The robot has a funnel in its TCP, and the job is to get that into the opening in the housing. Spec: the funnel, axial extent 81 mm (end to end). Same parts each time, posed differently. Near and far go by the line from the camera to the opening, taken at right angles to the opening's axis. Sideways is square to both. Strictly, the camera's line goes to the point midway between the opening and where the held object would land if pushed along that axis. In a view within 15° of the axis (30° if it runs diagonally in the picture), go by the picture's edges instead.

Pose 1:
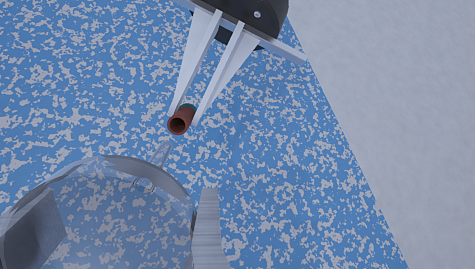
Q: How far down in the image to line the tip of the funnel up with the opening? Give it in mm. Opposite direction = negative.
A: -4
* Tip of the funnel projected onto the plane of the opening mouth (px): [177, 131]

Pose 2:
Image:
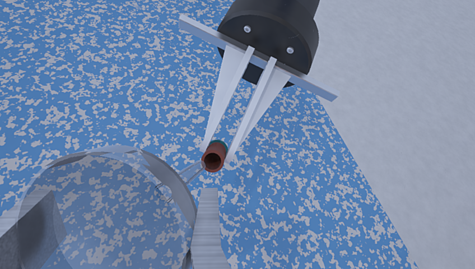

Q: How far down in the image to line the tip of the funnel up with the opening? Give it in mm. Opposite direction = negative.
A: 0
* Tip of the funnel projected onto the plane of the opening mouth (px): [202, 162]

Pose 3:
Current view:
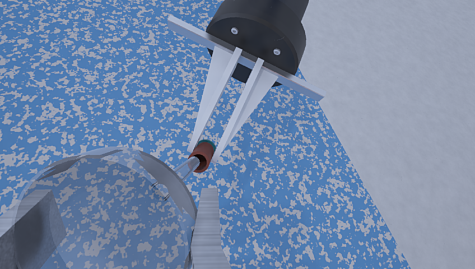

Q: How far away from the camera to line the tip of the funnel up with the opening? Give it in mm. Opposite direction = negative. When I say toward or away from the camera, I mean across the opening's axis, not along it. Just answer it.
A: 3
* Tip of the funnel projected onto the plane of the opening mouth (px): [198, 155]

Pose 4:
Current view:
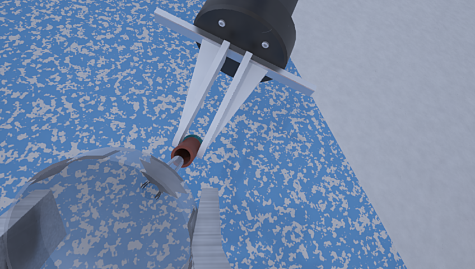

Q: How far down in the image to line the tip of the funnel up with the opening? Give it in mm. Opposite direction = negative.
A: 0
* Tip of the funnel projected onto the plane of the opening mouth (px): [182, 156]

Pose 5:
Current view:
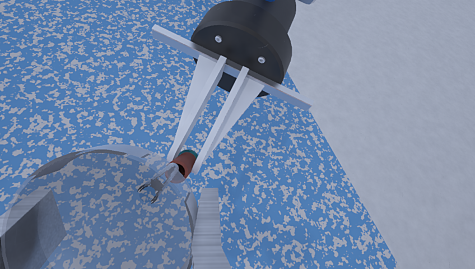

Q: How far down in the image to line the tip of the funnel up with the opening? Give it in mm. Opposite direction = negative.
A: 4
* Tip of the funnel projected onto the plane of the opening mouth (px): [175, 165]

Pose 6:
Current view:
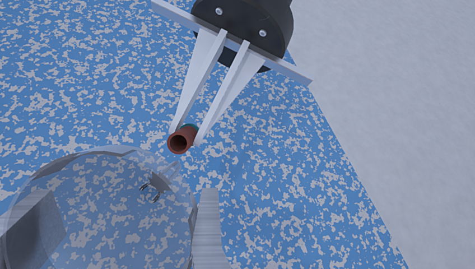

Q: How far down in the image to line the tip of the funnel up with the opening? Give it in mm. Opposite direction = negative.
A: -11
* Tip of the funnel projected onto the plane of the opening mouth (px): [180, 161]

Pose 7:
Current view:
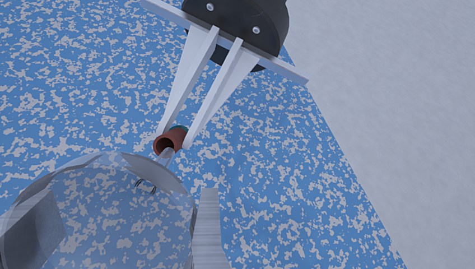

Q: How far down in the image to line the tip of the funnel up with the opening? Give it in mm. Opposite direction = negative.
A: -3
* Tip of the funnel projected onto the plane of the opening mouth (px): [170, 151]

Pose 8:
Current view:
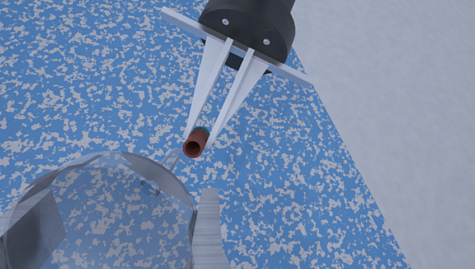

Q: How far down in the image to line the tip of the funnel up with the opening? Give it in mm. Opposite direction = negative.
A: 5
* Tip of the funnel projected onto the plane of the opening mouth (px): [186, 140]
